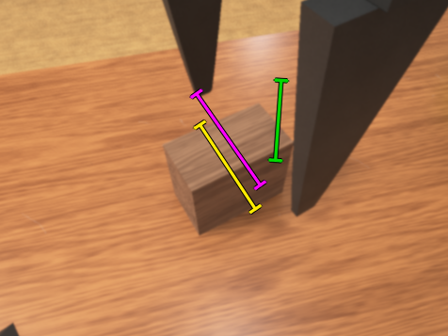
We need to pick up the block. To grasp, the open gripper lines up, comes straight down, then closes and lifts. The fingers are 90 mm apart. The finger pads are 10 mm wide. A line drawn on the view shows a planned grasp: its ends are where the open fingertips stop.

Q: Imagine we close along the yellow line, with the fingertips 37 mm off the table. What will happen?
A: It's held firmly, and lifts cleanly.
